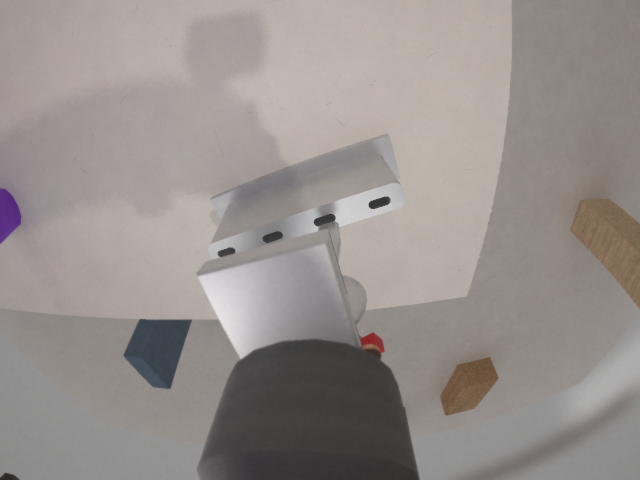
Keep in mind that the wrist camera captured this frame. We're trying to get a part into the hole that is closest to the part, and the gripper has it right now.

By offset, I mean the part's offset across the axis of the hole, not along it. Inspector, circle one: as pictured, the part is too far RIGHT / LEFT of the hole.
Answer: Right
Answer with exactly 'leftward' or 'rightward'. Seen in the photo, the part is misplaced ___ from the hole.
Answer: rightward
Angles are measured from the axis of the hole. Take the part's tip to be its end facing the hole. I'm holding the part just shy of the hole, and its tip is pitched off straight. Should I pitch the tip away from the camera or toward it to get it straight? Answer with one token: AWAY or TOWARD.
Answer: TOWARD
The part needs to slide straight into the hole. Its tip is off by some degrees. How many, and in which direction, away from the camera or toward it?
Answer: 14.5 degrees, away from the camera.
